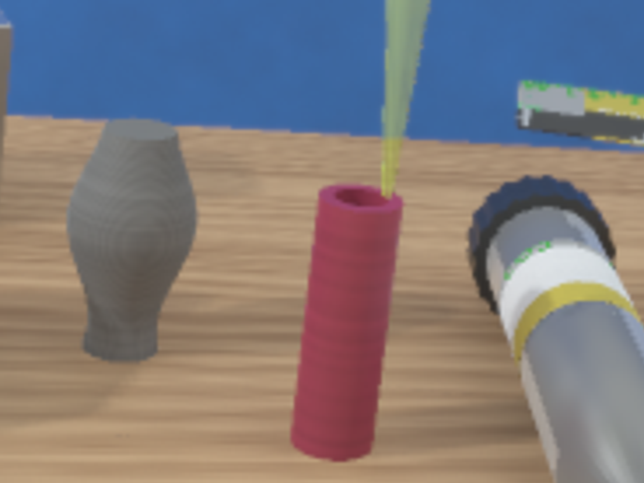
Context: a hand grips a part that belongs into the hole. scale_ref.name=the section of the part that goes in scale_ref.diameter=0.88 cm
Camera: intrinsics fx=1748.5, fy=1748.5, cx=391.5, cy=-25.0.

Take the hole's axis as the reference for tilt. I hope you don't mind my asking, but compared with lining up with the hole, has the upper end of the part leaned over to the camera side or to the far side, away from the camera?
Far side
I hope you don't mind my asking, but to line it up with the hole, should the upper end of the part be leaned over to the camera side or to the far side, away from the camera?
Camera side
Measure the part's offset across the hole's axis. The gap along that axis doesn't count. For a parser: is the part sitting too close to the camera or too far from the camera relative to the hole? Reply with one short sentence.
It is too close to the camera.
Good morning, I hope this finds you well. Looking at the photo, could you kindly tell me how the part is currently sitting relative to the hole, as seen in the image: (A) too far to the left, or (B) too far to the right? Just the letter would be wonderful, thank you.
B
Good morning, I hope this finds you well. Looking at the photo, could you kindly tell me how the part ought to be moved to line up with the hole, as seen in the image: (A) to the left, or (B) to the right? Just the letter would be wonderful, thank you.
A
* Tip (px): (386, 197)
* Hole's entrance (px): (361, 197)
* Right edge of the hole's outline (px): (388, 201)
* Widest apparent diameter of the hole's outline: 54 px
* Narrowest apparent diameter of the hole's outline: 17 px
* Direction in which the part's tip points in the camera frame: [-0.11, 0.98, -0.15]
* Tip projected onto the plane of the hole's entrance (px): (383, 220)
